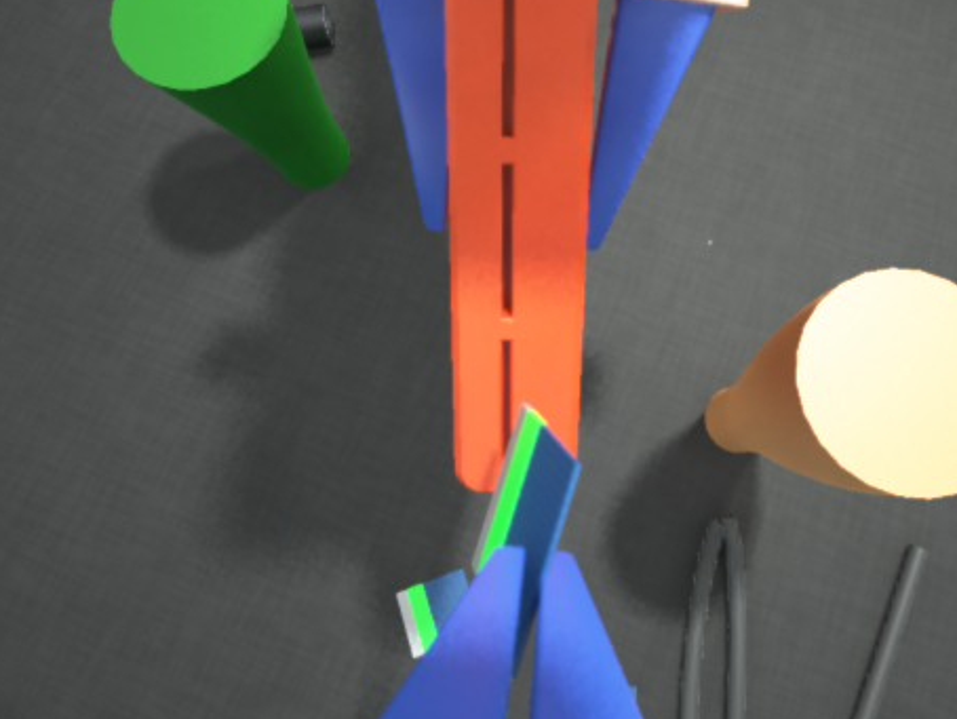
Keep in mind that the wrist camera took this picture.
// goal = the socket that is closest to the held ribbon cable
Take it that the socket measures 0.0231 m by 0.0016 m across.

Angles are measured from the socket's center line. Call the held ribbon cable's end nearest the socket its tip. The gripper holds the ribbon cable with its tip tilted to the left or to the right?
The tip is tilted to the left.
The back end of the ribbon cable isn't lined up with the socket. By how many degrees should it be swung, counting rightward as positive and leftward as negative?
-12°
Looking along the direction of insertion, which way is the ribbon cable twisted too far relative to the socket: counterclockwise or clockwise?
clockwise
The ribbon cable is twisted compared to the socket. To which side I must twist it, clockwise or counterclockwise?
Counterclockwise
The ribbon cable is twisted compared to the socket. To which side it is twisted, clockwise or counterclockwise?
Clockwise
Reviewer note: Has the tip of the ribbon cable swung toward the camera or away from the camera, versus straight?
The tip has swung 18° away from the camera.
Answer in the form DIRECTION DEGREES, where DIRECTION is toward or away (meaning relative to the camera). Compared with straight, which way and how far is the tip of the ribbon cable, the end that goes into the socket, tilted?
away 18
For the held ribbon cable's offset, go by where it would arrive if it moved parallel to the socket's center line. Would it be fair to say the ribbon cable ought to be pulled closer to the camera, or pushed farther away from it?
pulled
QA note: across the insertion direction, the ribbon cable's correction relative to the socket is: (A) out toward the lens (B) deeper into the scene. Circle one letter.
A
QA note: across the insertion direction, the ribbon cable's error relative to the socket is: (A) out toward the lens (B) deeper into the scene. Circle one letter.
B
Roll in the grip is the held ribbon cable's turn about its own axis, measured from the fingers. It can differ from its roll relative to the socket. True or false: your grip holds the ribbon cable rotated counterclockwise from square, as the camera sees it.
False
